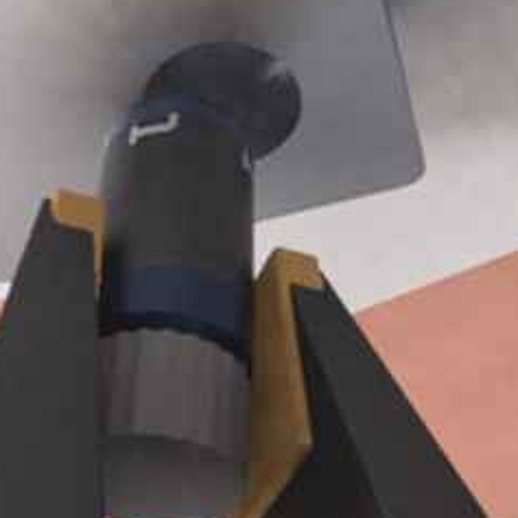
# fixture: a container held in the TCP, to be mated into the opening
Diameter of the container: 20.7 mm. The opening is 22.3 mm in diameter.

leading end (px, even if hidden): (180, 144)
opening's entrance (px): (221, 108)
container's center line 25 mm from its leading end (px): (168, 280)
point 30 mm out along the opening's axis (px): (222, 273)
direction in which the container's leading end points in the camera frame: [0.07, -0.71, 0.70]
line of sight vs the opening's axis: 40°
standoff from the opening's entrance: 0.30 cm
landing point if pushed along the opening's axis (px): (180, 130)

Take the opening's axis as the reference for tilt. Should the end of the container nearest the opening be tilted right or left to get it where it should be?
left

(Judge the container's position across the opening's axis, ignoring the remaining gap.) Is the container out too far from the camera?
Yes

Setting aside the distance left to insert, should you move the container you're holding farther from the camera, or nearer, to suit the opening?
Nearer

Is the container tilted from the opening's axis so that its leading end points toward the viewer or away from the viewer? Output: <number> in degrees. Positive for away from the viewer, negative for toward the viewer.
1
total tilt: 2°
